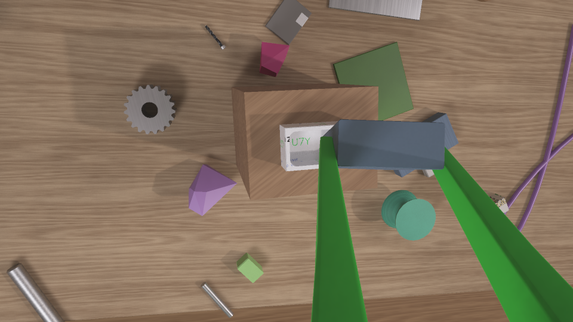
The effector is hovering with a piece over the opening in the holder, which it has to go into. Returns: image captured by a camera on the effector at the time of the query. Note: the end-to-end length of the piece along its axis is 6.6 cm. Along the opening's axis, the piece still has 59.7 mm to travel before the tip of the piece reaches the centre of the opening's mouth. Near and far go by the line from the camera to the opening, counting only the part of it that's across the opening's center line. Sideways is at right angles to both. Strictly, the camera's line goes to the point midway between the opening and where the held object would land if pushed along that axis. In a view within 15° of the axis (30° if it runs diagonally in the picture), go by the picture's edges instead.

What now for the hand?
Swing the piece's tail end 6 deg toward the bottom of the picture and 16 deg to the far side, pivoting on its tip. Twist it 5 deg counterclockwise, as seen from its tail end. Move the piece 6.1 mm toward the bottom of the picture and 4.0 mm to the far side. Then push it straight in.
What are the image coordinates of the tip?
[356, 153]
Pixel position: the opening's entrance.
[321, 147]
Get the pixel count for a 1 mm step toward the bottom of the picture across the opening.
1.6
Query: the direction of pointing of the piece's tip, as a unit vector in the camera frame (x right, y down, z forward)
[-0.01, 0.03, 1.00]
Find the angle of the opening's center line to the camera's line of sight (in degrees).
19 deg
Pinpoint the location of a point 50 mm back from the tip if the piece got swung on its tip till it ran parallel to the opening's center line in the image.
[406, 178]
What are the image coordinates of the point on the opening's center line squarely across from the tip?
[357, 168]
